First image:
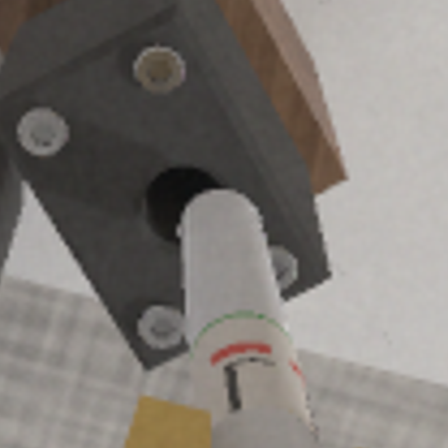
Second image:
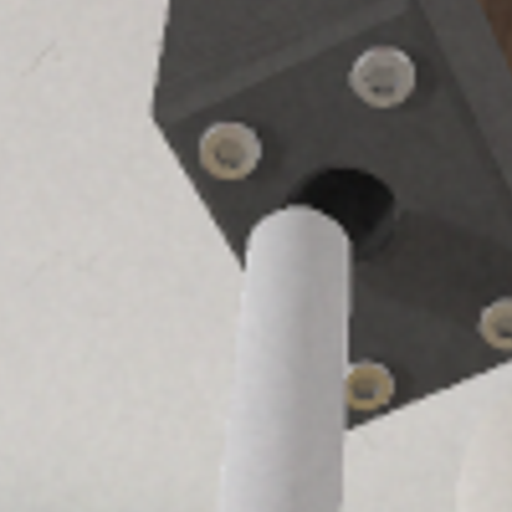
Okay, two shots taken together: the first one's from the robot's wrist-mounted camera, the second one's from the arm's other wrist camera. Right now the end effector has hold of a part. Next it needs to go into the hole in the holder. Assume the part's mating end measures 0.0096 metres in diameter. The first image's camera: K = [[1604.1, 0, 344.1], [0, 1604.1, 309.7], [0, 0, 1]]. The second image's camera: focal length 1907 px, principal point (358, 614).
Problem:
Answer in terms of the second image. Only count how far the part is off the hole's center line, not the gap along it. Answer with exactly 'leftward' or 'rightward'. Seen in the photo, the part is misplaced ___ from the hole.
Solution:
leftward

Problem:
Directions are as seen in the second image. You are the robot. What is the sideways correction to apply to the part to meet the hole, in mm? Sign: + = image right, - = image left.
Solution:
+4 mm

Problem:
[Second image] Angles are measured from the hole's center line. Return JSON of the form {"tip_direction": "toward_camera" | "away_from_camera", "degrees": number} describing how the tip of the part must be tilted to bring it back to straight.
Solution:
{"tip_direction": "away_from_camera", "degrees": 3}

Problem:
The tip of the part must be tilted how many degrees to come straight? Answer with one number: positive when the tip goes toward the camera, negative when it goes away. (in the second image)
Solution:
-3°
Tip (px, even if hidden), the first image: (220, 226)
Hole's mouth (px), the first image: (184, 208)
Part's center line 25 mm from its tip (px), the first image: (231, 292)
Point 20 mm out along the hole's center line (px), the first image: (183, 266)
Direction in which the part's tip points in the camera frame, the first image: [-0.12, -0.32, 0.94]
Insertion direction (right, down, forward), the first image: [-0.09, -0.37, 0.92]
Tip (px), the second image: (299, 248)
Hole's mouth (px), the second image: (345, 221)
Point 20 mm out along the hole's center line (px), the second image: (347, 329)
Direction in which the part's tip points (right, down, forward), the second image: [0.02, -0.67, 0.74]
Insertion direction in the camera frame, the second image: [-0.01, -0.63, 0.78]
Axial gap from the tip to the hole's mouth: 6 mm
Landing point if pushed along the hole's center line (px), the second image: (300, 218)
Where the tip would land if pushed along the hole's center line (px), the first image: (219, 210)

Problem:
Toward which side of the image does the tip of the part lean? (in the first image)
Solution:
Left

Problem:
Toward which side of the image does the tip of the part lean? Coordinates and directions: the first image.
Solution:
Left
